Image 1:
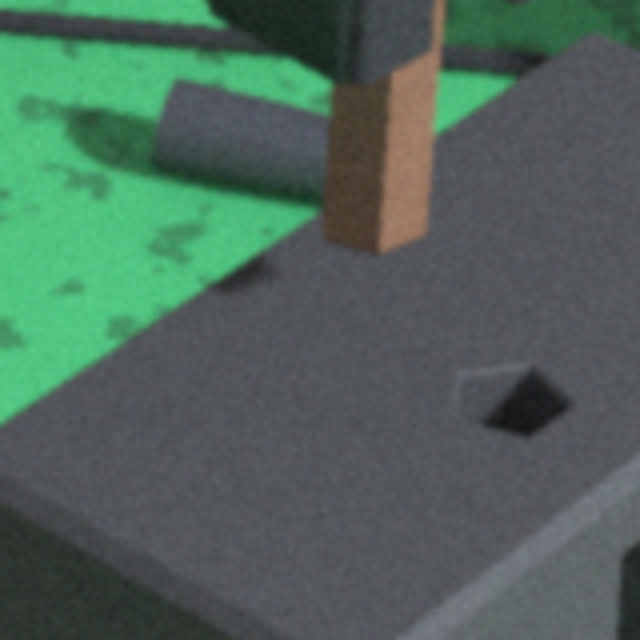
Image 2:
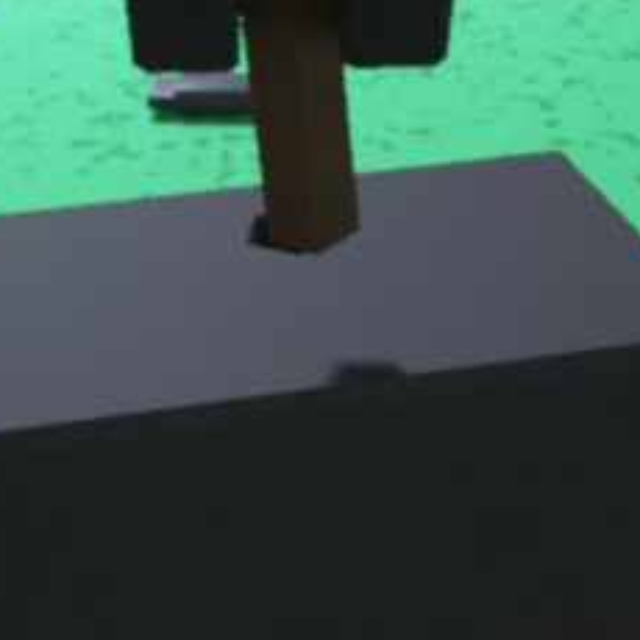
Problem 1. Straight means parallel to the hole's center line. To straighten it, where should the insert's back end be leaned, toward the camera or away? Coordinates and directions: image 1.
It should be leaned toward the camera.
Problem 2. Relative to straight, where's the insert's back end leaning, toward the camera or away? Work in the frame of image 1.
It's leaning away from the camera.
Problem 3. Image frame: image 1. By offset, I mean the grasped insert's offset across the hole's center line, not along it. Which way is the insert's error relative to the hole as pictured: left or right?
Left
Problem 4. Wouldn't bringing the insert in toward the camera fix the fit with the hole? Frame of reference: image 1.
Yes
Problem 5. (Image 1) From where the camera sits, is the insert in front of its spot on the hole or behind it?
behind
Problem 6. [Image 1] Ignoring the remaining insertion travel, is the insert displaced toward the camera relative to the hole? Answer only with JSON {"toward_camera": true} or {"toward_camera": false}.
{"toward_camera": false}
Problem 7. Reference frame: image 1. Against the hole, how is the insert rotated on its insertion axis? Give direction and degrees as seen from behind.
Clockwise 7.3°
